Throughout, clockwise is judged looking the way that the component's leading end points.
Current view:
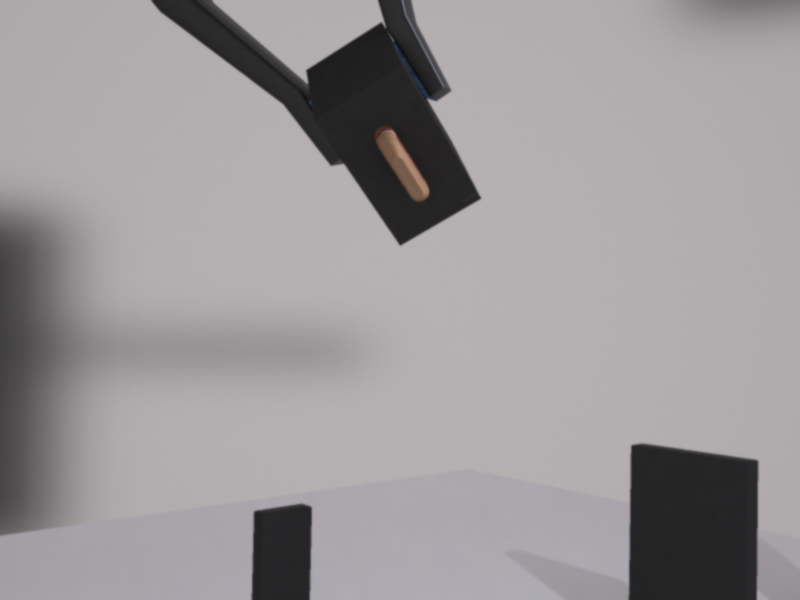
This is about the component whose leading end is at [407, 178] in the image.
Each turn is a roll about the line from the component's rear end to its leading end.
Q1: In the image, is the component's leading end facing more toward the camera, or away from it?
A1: toward

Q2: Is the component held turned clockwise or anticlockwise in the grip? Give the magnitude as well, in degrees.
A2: 4° anticlockwise
